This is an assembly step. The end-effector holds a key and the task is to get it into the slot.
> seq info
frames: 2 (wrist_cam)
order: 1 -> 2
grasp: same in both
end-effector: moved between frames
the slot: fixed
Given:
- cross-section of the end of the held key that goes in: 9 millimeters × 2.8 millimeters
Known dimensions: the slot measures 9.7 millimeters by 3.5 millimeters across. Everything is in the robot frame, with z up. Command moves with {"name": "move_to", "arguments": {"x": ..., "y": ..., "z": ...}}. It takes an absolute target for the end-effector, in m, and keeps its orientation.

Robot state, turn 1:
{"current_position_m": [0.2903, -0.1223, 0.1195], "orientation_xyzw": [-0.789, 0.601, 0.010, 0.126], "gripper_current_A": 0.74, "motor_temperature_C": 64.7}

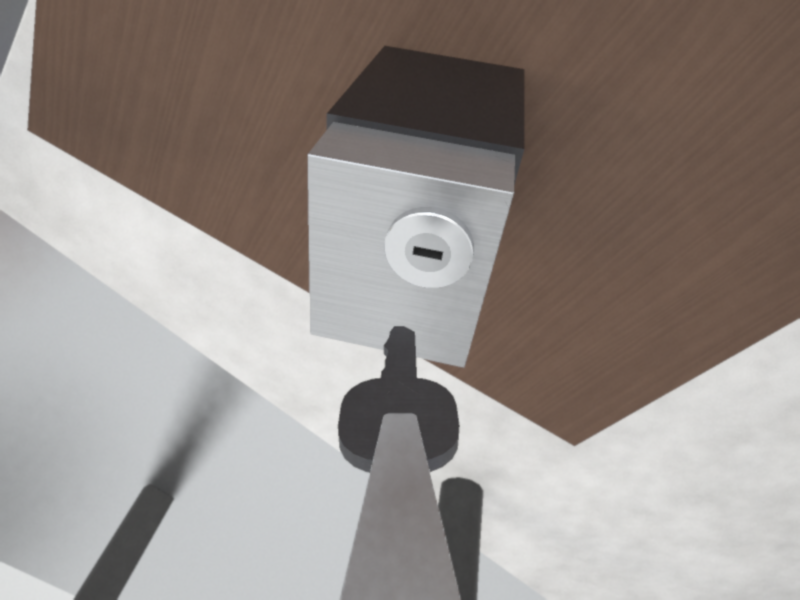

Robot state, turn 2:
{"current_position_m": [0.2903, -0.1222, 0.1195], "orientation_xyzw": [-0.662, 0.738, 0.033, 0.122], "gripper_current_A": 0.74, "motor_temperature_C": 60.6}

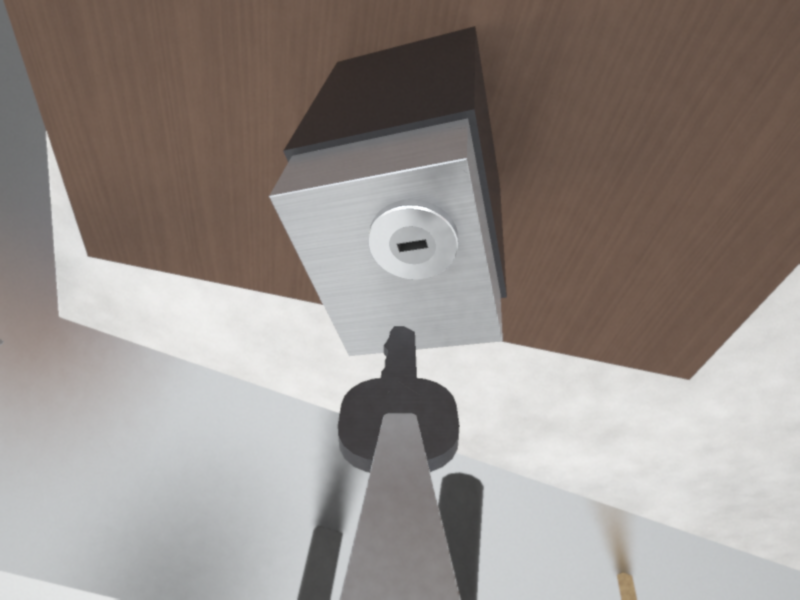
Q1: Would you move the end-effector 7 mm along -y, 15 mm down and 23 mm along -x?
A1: {"name": "move_to", "arguments": {"x": 0.2673, "y": -0.1292, "z": 0.1045}}
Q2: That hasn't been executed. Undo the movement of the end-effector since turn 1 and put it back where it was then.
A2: {"name": "move_to", "arguments": {"x": 0.2903, "y": -0.1223, "z": 0.1195}}
